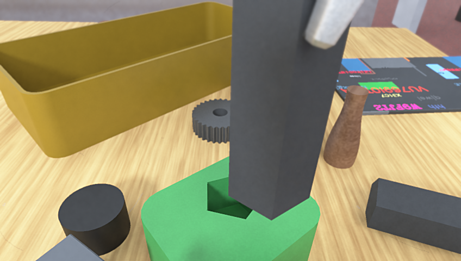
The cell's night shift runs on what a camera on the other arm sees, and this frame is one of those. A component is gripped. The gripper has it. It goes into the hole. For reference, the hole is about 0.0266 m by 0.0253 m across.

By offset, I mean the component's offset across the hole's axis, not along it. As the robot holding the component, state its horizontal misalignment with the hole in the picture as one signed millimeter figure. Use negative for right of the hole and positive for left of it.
-13 mm
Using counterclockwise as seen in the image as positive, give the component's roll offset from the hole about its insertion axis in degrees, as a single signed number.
-22
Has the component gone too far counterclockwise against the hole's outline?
No
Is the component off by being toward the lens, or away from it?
Toward the lens, 19 mm.
